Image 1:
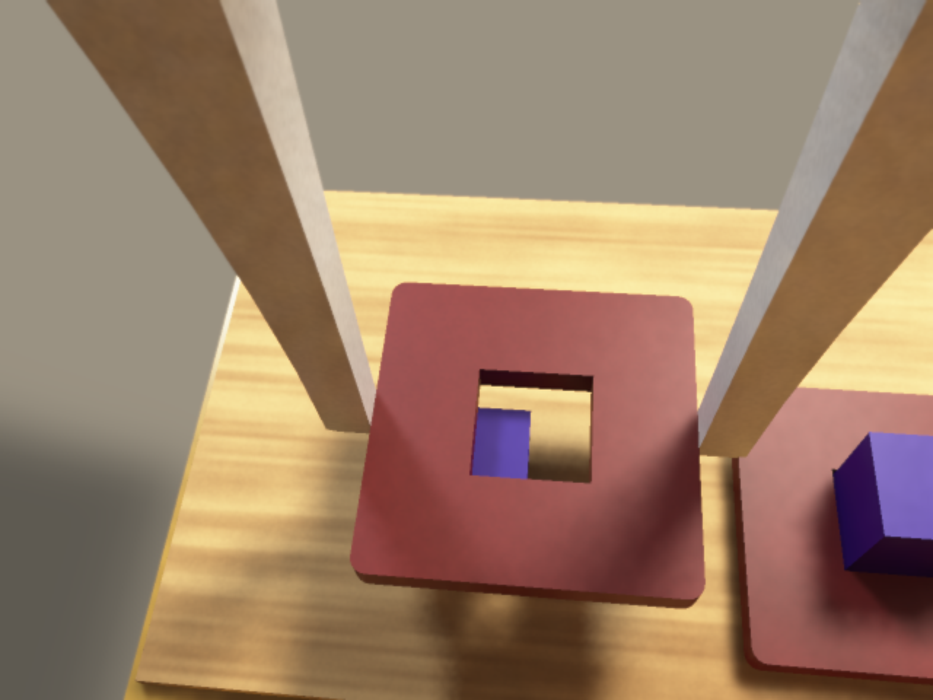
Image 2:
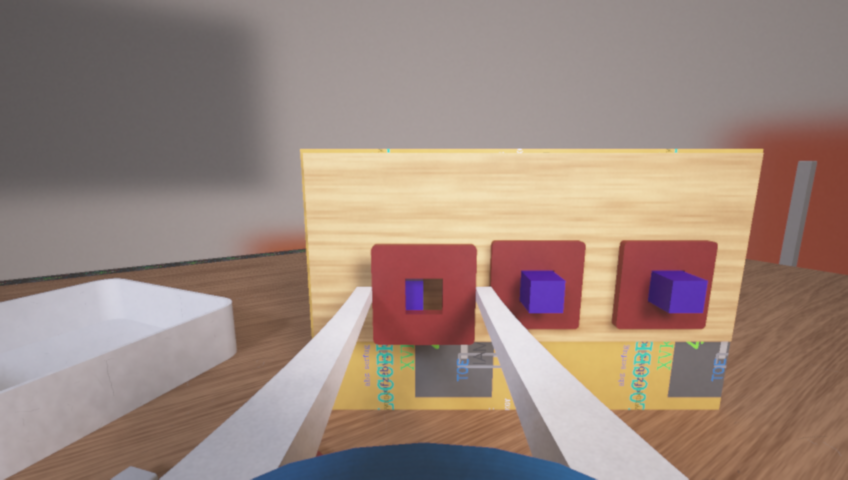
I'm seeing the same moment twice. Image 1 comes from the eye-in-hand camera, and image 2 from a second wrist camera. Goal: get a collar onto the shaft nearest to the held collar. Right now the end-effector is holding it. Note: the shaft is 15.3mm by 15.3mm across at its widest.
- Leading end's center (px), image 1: (532, 439)
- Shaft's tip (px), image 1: (474, 455)
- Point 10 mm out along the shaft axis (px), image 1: (472, 425)
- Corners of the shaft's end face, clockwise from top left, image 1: (427, 403), (531, 410), (525, 509), (415, 501)
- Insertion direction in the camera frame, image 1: [0.04, 0.50, 0.86]
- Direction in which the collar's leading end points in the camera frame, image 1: [0.04, 0.50, 0.86]
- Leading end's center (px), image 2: (424, 292)
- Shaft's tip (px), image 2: (406, 297)
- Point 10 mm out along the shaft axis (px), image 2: (404, 305)
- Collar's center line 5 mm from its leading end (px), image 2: (424, 296)
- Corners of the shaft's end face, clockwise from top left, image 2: (388, 280), (423, 280), (423, 313), (389, 313)
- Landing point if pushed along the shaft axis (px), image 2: (424, 291)
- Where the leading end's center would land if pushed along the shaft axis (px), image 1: (532, 442)

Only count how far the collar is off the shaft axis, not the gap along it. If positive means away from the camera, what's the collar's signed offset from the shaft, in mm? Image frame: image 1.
+2 mm

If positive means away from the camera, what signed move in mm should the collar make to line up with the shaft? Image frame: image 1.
-2 mm

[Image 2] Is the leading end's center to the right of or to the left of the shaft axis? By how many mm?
8 mm right

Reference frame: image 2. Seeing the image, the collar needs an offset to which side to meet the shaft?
The left
